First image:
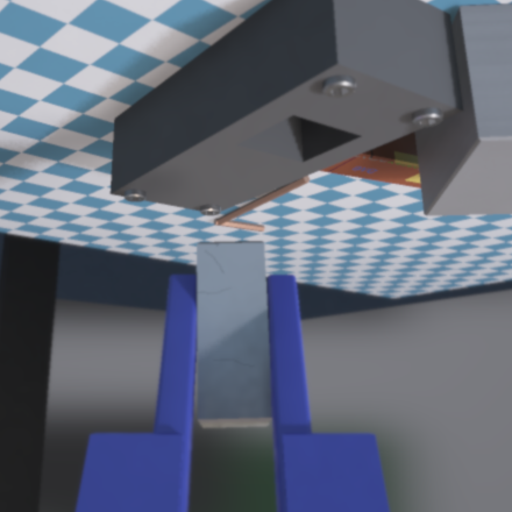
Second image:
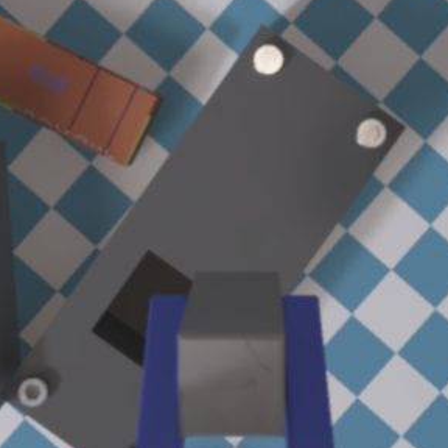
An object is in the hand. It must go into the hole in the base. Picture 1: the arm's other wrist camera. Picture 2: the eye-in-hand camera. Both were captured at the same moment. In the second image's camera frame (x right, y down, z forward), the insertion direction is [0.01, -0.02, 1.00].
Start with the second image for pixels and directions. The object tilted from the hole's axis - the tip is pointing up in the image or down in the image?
Up
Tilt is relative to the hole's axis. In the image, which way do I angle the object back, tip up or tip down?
Tip down
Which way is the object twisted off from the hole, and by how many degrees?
Counterclockwise, 35°
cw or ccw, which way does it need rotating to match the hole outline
cw
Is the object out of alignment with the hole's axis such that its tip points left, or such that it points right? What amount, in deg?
1 degree right
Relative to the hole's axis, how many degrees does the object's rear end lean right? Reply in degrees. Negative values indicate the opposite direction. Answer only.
-1
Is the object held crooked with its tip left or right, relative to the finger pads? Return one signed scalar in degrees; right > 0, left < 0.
+1
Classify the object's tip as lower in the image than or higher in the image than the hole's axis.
Higher
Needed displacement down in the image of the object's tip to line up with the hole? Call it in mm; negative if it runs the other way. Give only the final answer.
+7
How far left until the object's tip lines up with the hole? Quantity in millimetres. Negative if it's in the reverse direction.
+16
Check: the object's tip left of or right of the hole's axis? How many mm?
16 mm right
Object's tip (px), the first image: [230, 250]
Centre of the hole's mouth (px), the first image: [298, 140]
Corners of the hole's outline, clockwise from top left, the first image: [236, 145], [293, 115], [362, 136], [303, 162]
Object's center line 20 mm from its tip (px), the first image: [232, 336]
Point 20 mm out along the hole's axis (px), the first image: [302, 221]
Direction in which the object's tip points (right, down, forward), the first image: [-0.03, -0.91, 0.42]
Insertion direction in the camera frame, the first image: [-0.01, -0.94, 0.35]
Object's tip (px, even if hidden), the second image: [237, 311]
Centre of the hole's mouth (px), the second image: [160, 319]
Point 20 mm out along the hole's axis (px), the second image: [151, 342]
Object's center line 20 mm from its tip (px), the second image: [234, 346]
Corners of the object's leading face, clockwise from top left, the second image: [199, 274], [275, 274], [275, 348], [199, 348]
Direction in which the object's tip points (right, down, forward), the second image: [0.03, -0.10, 0.99]
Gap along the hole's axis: 25 mm
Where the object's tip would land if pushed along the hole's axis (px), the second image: [238, 287]
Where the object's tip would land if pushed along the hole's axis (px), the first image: [229, 151]
